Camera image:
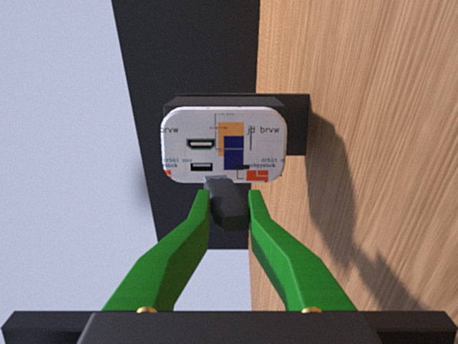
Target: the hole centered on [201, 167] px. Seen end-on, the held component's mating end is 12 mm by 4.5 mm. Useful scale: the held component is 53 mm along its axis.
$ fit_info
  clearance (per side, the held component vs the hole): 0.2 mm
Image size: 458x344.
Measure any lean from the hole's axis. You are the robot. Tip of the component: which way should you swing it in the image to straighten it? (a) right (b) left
a
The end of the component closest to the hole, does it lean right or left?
It leans left.
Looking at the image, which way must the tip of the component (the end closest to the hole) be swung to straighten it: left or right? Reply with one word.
right
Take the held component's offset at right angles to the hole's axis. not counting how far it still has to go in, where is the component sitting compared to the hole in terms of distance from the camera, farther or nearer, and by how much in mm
farther, 2 mm
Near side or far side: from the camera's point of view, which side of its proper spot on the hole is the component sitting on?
Far side
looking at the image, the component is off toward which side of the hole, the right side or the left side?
the right side
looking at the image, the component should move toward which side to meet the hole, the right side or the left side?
the left side
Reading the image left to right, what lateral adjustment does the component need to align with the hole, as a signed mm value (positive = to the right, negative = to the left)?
-8 mm
